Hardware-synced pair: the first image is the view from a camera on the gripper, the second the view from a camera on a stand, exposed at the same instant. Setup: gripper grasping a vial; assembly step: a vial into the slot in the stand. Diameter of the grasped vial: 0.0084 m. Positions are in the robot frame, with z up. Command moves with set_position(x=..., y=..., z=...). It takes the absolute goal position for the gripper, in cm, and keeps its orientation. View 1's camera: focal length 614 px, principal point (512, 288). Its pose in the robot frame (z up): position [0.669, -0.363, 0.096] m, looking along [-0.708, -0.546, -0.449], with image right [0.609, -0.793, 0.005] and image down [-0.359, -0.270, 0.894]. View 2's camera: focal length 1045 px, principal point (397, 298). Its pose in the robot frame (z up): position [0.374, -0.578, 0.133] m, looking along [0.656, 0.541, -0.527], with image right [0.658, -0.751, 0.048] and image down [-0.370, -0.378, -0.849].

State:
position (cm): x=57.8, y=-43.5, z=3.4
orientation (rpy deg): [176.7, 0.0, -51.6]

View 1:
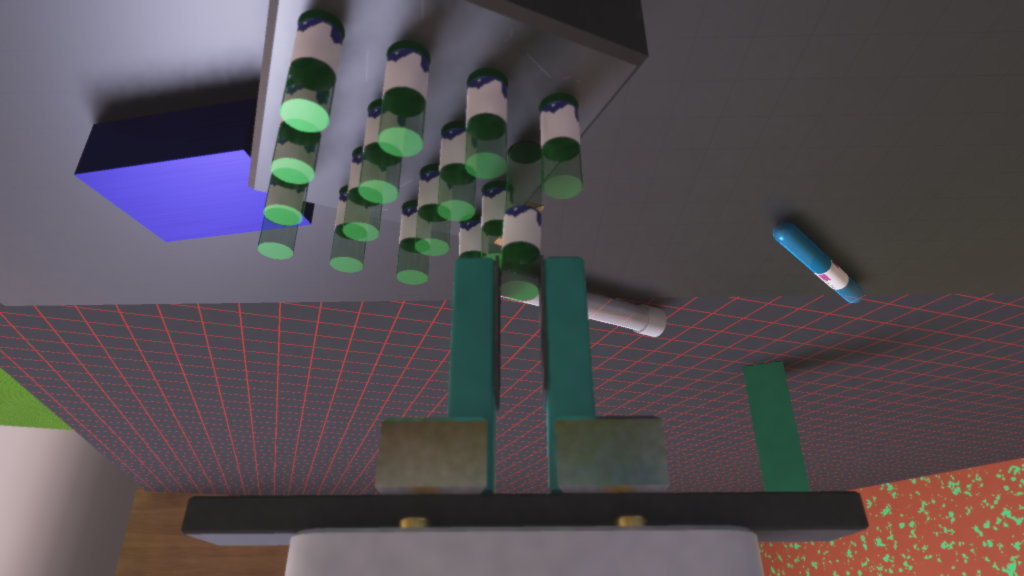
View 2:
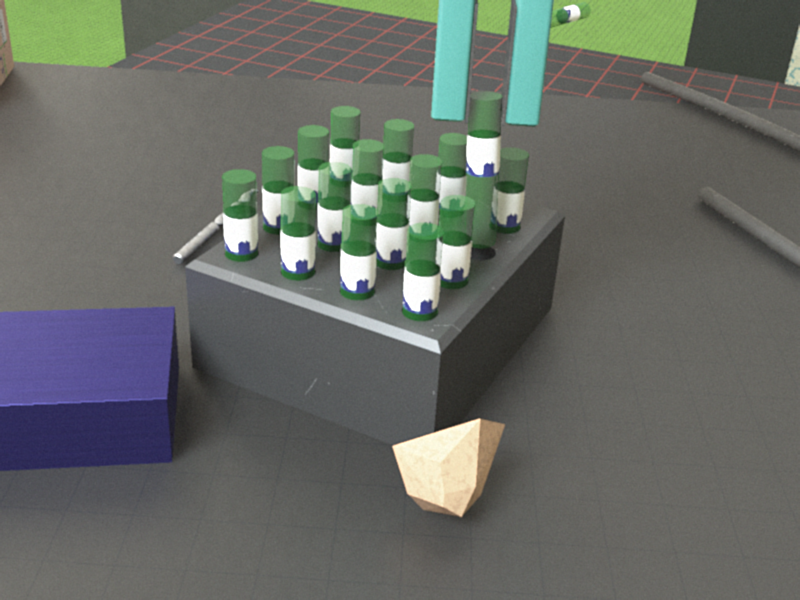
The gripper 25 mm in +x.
set_position(x=60.3, y=-43.5, z=3.4)
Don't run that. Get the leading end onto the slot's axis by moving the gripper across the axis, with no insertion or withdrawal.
set_position(x=57.6, y=-43.6, z=3.4)
